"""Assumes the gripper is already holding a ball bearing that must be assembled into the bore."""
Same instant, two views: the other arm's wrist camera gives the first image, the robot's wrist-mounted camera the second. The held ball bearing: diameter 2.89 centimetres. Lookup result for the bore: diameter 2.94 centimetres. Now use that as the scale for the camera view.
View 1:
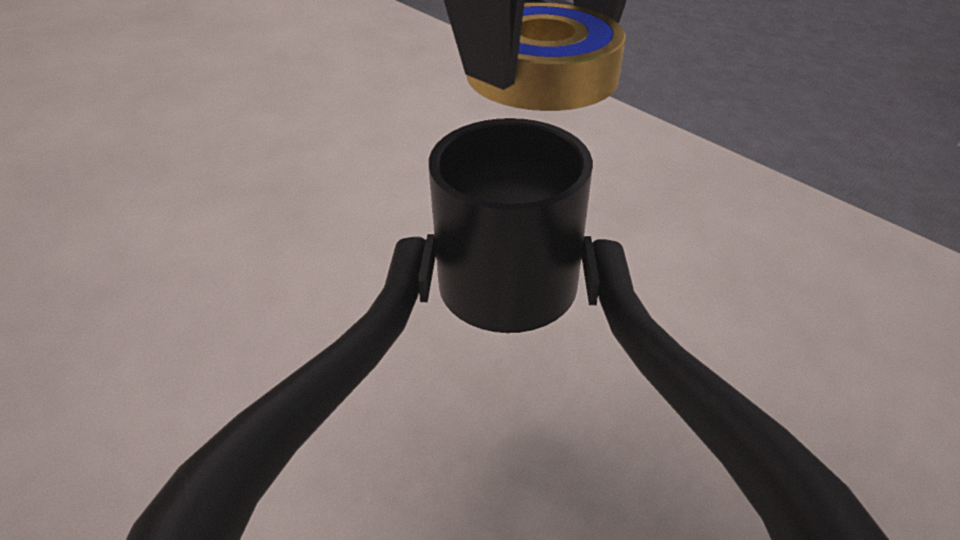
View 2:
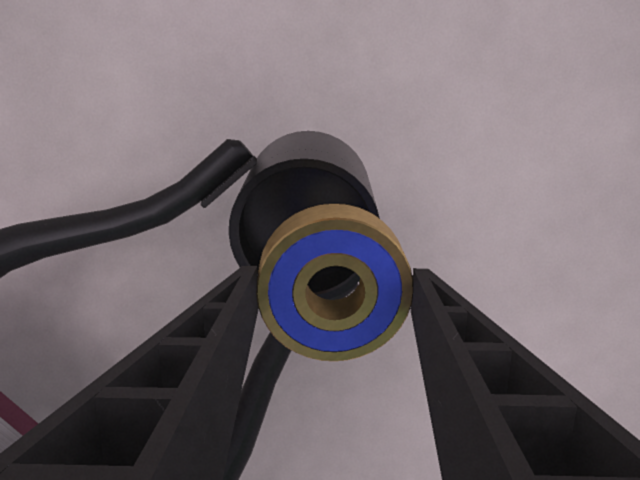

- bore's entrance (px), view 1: (510, 159)
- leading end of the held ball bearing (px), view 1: (542, 75)
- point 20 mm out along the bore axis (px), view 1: (511, 67)
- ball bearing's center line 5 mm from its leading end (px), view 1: (543, 49)
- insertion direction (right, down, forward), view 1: [0.02, 0.73, 0.68]
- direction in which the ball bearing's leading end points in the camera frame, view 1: [-0.01, 0.75, 0.66]
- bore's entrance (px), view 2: (304, 233)
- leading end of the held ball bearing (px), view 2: (332, 274)
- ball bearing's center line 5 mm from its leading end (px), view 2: (334, 285)
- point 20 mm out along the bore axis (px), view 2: (301, 268)
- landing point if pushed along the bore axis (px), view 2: (331, 244)
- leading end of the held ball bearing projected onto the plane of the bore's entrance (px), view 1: (537, 151)
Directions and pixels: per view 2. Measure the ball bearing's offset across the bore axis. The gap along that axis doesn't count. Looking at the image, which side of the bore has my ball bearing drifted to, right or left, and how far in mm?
Right, 6.1 mm
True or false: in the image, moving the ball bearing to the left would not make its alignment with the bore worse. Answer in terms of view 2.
True
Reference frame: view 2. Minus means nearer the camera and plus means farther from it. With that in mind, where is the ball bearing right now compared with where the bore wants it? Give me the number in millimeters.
+2.4 mm
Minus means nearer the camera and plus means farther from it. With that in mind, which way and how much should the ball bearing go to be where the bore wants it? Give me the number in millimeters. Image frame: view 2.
-2.4 mm
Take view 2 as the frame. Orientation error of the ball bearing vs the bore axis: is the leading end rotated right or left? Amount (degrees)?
left, 2°
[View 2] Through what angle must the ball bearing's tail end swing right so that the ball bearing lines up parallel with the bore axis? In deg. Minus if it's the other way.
-2
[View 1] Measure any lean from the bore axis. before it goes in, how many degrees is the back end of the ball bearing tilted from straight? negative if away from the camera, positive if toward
-2°
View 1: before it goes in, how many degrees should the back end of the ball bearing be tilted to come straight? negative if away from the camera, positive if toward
+2°
